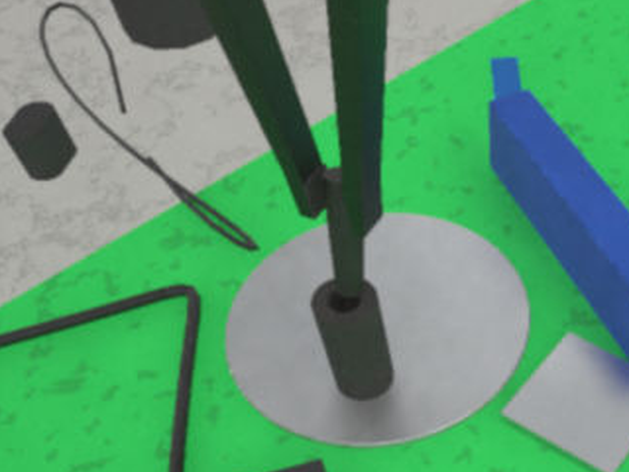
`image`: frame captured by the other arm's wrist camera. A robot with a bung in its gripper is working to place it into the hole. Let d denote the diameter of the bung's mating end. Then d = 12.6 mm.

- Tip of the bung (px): (350, 289)
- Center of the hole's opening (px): (344, 299)
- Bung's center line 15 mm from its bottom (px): (347, 253)
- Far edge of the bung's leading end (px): (347, 282)
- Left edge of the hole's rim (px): (327, 303)
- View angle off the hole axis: 44°
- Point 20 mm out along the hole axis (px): (333, 260)
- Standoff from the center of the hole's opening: 2.2 mm
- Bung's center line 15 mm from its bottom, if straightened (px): (342, 260)
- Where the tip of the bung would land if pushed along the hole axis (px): (351, 293)

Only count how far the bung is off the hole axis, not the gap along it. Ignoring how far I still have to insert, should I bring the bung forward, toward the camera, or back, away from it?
I should bring it forward.

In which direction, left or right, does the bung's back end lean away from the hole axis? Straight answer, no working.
Right

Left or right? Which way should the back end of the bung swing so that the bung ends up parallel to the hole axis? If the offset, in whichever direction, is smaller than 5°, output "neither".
Left

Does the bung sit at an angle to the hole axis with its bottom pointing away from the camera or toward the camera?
Toward
